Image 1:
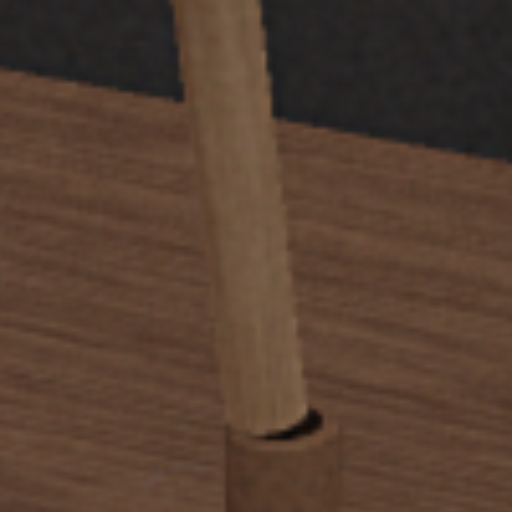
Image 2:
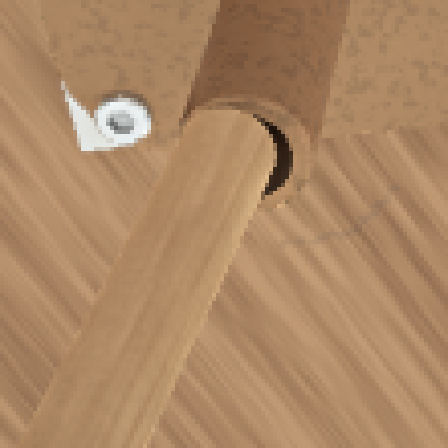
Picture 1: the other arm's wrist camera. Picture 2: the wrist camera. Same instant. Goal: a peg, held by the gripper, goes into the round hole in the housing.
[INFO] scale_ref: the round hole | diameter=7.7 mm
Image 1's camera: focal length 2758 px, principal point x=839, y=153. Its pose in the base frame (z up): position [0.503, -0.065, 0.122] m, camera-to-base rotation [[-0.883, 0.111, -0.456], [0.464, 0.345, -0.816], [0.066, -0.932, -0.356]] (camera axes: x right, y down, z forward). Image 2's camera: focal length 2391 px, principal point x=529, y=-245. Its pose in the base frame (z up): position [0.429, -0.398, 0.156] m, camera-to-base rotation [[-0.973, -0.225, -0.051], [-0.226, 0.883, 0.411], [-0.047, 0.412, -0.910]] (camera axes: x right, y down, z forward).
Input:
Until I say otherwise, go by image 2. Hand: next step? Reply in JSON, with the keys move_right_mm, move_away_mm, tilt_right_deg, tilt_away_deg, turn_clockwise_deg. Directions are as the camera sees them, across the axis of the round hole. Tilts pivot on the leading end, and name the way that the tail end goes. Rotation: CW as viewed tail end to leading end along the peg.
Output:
{"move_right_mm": 1.2, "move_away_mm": 0.8, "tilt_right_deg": 6, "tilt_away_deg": -2, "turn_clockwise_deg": 0}
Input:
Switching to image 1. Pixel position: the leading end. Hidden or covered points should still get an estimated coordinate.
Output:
x=266, y=414
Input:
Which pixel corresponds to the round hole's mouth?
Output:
x=281, y=421
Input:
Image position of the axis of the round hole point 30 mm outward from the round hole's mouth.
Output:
x=279, y=121
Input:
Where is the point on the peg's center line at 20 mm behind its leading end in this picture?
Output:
x=243, y=223
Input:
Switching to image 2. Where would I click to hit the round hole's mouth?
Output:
x=243, y=157
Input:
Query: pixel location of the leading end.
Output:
x=229, y=148
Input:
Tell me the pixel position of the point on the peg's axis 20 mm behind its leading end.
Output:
x=149, y=311
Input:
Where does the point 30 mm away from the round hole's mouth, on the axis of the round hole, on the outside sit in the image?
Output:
x=171, y=417
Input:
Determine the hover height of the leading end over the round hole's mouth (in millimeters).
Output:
0.6
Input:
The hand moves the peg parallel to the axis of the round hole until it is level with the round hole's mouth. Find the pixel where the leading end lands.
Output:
x=230, y=144
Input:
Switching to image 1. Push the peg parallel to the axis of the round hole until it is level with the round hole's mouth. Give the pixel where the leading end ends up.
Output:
x=266, y=419
